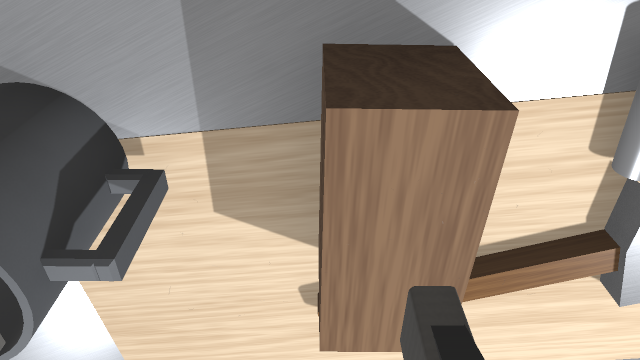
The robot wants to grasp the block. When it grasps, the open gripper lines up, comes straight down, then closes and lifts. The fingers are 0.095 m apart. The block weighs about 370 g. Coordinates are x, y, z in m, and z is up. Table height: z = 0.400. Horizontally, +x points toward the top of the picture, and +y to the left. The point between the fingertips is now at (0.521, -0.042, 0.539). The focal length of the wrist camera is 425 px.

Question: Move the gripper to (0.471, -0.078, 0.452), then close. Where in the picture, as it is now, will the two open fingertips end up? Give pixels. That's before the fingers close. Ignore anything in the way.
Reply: (233, 232) and (436, 232)

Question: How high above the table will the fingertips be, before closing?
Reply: 0.052 m

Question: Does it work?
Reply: No.
